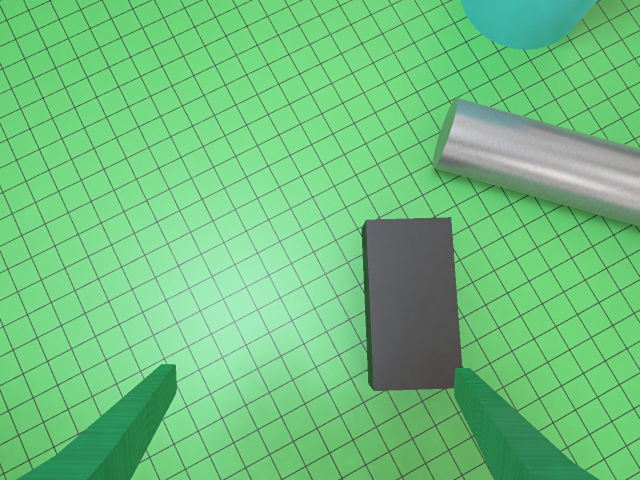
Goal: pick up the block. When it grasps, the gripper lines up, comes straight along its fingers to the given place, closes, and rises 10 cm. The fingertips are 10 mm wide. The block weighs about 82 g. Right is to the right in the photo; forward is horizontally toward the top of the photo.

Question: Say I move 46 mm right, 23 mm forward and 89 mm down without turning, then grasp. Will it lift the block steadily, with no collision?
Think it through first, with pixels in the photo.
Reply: Open fingertips: [324, 306] and [496, 309]
Their height above the table: 25 mm
Way in: clear.
The fingers overlap it by 3 mm from their tips.
Width at the pads: 42 mm
Once gripped, the pads press on it head-on.
Weight: about 82 g
Center of mass: [408, 302]
The pads can hold that.
Answer: Yes

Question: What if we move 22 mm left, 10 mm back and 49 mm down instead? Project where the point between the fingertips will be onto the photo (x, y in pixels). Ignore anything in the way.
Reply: [261, 389]

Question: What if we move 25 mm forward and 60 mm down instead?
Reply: [316, 302]

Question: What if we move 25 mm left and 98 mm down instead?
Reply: [265, 355]

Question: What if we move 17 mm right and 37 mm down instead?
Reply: [360, 367]

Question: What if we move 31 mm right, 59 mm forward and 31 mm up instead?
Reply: [436, 157]

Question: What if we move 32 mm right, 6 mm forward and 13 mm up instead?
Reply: [430, 361]

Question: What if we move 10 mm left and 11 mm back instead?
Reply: [283, 415]

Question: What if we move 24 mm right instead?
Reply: [395, 379]
